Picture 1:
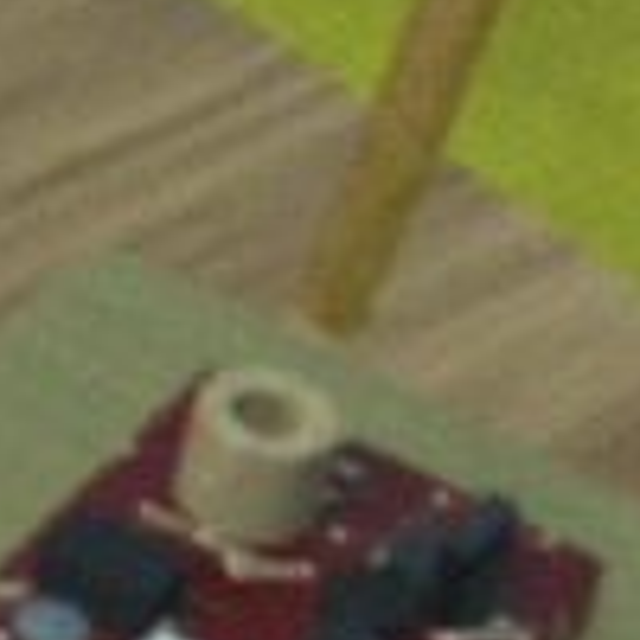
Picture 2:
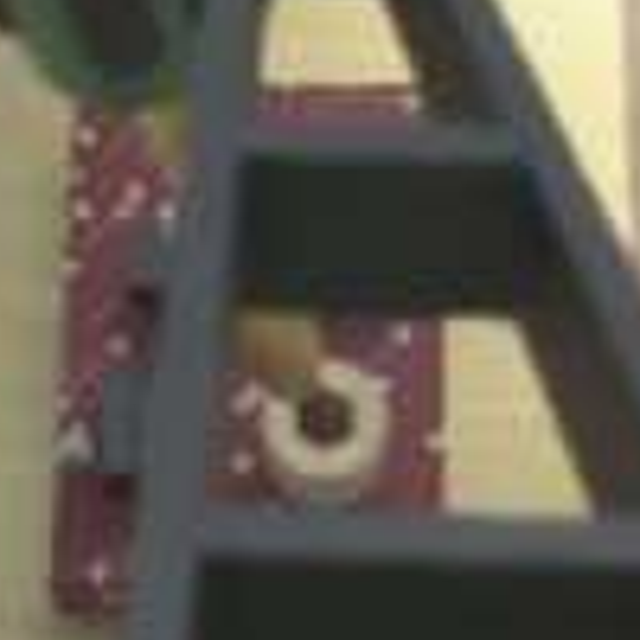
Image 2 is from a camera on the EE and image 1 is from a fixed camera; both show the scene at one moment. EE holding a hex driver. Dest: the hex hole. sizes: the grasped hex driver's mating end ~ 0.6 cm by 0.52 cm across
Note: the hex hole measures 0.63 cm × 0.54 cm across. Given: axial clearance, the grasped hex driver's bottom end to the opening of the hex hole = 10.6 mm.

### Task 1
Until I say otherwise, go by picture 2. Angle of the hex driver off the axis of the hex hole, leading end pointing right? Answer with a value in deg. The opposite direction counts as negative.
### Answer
6
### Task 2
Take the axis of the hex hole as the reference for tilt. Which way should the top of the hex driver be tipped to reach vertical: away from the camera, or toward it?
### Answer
away
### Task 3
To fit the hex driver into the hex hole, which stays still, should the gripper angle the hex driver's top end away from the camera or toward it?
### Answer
Angle the top end 4 degrees away from the camera.
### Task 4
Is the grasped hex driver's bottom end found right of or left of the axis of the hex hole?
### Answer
Left
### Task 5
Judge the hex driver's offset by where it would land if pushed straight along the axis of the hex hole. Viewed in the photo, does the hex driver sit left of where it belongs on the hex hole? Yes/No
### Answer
Yes
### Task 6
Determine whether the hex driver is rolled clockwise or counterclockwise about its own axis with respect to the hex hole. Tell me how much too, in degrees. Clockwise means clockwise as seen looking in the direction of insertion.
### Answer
2 degrees clockwise
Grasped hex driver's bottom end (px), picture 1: [327, 314]
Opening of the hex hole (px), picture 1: [267, 413]
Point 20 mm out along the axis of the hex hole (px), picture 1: [323, 196]
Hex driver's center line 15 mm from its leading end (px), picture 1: [395, 152]
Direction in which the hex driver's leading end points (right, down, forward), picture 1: [-0.26, 0.78, 0.57]
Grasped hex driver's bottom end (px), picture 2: [292, 373]
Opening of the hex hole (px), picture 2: [324, 418]
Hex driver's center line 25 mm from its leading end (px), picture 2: [254, 276]
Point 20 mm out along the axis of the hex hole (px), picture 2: [323, 330]
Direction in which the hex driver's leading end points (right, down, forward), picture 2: [0.14, 0.46, 0.88]
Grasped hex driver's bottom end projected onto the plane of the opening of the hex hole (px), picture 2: [294, 417]
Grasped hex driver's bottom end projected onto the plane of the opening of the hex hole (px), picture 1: [298, 428]
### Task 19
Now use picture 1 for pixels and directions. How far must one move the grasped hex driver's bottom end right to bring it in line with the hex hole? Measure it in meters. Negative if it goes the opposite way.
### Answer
-0.002
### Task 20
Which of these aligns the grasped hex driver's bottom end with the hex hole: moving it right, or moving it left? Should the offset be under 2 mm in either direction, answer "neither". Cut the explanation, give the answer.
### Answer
Left
